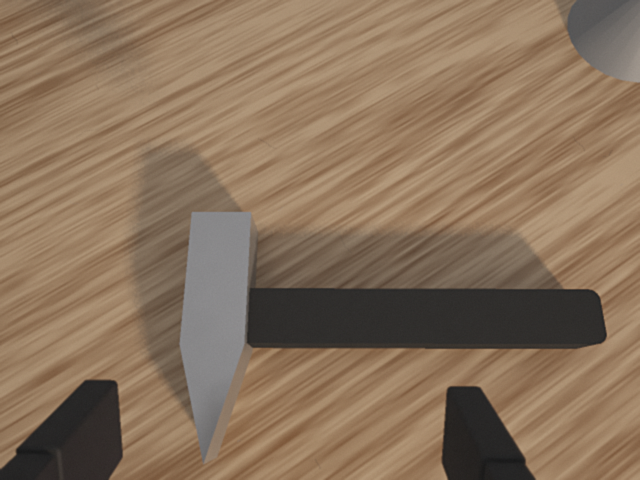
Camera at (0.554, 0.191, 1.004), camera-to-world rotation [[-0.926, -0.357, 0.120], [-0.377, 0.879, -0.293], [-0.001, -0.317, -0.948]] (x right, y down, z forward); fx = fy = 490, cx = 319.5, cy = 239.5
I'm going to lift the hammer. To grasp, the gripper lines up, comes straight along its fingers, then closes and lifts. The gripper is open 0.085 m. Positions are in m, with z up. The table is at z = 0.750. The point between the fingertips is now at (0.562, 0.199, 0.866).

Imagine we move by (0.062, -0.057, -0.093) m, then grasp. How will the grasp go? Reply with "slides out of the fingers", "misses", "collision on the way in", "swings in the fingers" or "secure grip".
secure grip

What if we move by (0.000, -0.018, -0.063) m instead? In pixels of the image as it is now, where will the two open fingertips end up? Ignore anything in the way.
(204, 371) and (418, 375)
